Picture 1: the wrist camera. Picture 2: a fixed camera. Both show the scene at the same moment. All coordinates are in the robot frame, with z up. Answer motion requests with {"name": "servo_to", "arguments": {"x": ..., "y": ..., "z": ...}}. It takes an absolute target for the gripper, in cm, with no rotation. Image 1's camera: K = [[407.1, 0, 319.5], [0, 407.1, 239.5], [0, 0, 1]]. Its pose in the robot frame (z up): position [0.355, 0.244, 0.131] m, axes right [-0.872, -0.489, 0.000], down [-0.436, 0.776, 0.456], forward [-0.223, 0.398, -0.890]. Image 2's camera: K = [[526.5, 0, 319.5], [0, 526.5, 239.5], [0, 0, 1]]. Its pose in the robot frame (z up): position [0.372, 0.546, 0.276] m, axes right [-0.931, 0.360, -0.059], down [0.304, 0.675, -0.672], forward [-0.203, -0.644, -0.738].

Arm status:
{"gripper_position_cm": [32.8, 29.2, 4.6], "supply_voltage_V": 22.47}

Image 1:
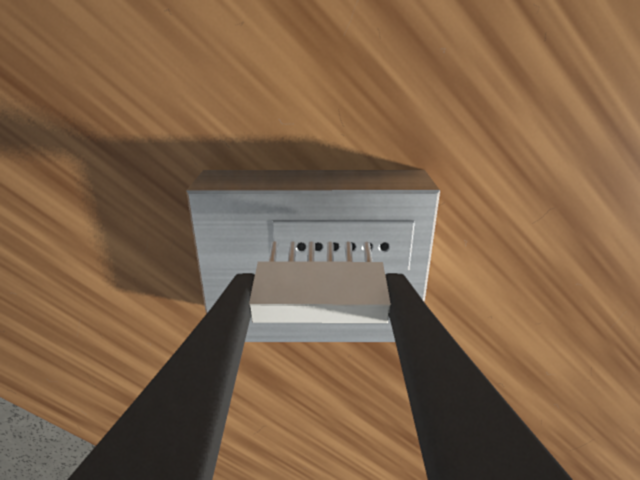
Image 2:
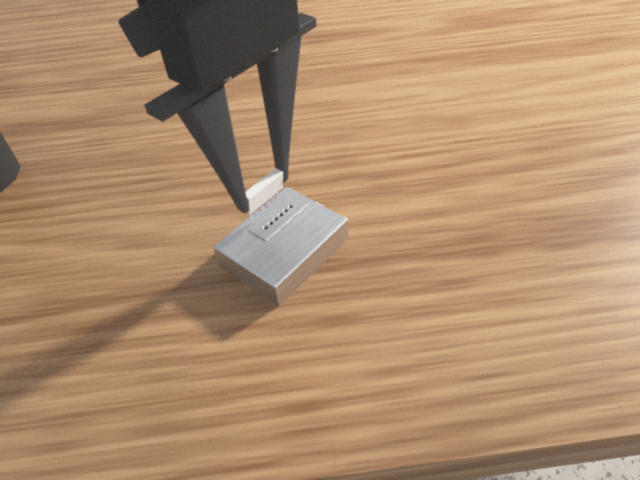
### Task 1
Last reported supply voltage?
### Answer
22.47 V

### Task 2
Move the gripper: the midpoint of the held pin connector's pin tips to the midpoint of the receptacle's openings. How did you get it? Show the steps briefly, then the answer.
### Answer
Now at [32.8, 29.2, 4.6]
Move by [-0.9, 0.2, -0.9]
x: 32.8 - 0.9 = 31.9
y: 29.2 + 0.2 = 29.4
z: 4.6 - 0.9 = 3.7
Answer: {"name": "servo_to", "arguments": {"x": 31.9, "y": 29.4, "z": 3.7}}
